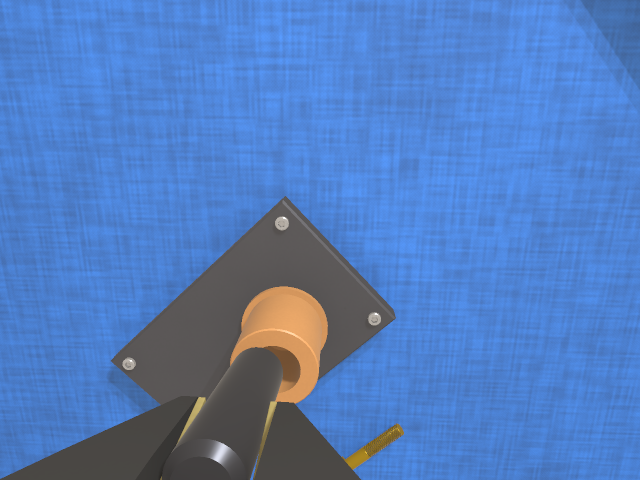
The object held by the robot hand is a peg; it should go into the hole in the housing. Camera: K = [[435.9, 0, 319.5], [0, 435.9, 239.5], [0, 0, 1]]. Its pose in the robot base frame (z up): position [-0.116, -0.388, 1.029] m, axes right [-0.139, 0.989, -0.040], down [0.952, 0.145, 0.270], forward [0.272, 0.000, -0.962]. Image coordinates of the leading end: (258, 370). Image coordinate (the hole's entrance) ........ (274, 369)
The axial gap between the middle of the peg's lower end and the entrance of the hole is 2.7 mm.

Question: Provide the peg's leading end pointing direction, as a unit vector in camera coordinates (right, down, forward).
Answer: [0.04, -0.07, 1.00]

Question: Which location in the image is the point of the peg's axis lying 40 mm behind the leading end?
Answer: (222, 444)

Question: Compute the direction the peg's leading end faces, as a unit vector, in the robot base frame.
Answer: [0.20, 0.03, -0.98]

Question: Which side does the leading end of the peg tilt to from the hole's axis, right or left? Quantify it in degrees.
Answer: Right, 3°

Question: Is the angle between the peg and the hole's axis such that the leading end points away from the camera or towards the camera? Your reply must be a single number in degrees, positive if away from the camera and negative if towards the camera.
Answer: 11

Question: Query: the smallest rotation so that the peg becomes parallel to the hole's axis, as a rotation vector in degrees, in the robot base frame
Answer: [-2, 11, 0]

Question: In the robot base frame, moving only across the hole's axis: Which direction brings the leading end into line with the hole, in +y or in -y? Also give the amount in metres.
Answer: +y, 0.0043 m

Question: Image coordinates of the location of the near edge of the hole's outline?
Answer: (280, 346)

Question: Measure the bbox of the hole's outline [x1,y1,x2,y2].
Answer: [247, 345, 300, 393]

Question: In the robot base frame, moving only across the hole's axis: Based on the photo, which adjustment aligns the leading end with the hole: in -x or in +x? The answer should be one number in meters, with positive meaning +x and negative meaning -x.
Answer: 0.0010

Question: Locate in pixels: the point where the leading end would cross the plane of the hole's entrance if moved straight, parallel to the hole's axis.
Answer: (260, 365)

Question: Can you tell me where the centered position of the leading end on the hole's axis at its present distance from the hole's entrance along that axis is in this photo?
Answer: (272, 375)

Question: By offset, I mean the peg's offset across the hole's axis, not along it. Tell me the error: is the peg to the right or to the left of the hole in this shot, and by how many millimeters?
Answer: To the left, 4.4 millimeters

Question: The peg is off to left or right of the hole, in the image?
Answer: Left
